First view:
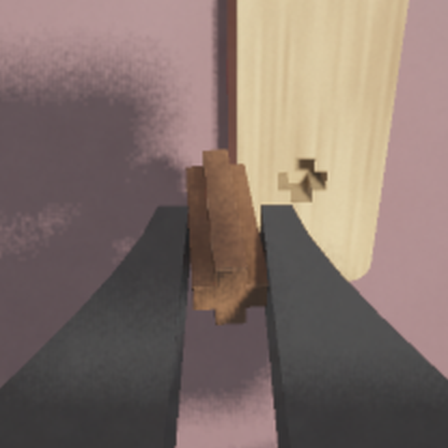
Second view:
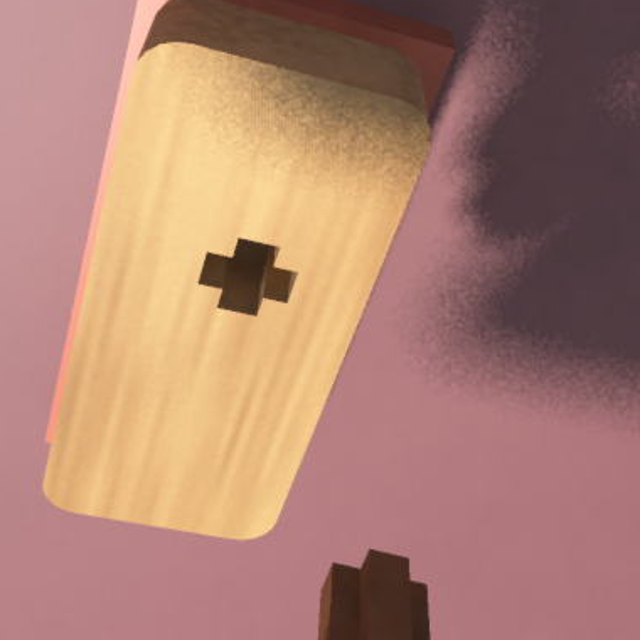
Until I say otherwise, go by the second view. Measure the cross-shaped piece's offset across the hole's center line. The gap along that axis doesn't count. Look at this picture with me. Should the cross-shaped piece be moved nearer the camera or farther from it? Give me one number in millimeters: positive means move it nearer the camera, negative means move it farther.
+20.0 mm
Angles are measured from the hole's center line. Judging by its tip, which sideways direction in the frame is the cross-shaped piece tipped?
Right
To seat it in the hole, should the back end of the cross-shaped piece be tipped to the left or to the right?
right
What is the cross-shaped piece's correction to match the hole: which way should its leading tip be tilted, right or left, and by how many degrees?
Left, 2.9 degrees
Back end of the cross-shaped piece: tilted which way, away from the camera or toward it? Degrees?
Toward the camera, 6.1°
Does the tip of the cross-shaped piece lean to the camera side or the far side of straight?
It leans to the far side, by 6.1°.
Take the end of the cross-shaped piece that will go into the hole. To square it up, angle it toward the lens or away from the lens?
Toward the lens
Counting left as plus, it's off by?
-15.7 mm
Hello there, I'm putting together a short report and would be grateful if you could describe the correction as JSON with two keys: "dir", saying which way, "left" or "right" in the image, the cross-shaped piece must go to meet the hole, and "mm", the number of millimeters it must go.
{"dir": "left", "mm": 15.7}
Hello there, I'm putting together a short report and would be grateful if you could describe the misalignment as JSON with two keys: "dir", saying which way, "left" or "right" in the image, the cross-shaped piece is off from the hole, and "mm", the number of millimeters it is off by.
{"dir": "right", "mm": 15.7}
